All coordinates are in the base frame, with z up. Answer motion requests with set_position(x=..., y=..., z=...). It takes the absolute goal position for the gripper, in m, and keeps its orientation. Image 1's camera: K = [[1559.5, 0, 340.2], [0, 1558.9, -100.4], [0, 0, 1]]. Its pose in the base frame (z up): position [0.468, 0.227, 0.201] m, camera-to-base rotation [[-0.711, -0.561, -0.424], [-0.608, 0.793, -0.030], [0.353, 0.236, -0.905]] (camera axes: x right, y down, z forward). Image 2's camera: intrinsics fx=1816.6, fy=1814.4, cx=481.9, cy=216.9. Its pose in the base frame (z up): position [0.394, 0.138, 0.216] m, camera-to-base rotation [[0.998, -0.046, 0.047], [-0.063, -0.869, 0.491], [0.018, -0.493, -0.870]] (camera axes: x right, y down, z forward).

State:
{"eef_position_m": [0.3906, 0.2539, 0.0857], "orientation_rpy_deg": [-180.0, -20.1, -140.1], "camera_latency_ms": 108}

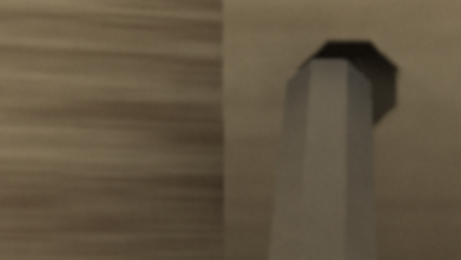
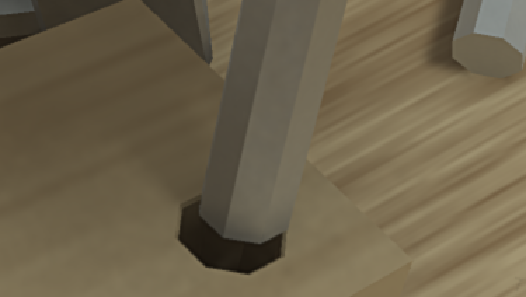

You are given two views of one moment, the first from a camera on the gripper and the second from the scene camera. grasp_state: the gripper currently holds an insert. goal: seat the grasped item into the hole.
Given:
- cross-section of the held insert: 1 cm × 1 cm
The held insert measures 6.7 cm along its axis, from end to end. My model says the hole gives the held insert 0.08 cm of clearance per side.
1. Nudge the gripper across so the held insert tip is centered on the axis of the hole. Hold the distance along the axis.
set_position(x=0.3895, y=0.2518, z=0.0865)
